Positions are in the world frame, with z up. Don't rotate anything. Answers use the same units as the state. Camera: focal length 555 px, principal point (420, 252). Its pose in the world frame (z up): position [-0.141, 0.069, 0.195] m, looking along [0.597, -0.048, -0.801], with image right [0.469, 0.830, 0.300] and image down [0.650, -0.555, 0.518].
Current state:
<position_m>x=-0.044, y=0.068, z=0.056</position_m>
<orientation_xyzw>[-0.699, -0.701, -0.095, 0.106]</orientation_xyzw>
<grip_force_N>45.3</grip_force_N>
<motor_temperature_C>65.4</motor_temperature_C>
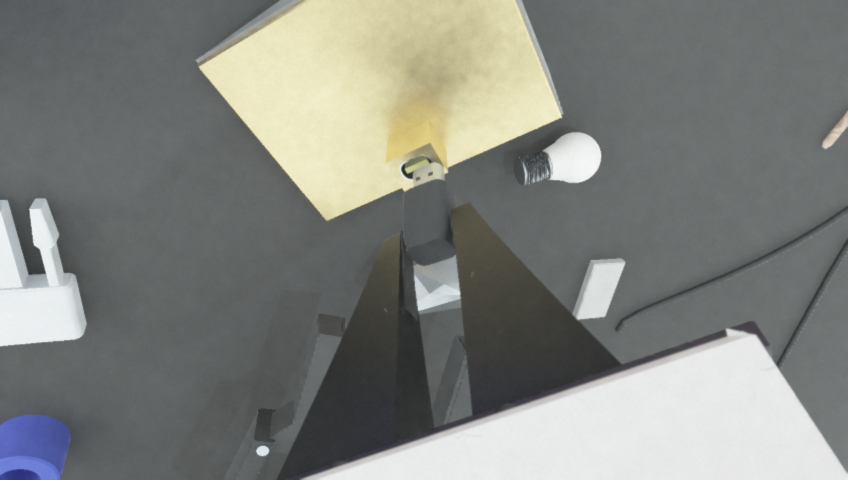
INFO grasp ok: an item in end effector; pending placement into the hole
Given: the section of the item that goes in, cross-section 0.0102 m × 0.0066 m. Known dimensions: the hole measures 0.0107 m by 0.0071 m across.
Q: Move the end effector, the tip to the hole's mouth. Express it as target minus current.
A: x=-0.003, y=-0.002, z=-0.002
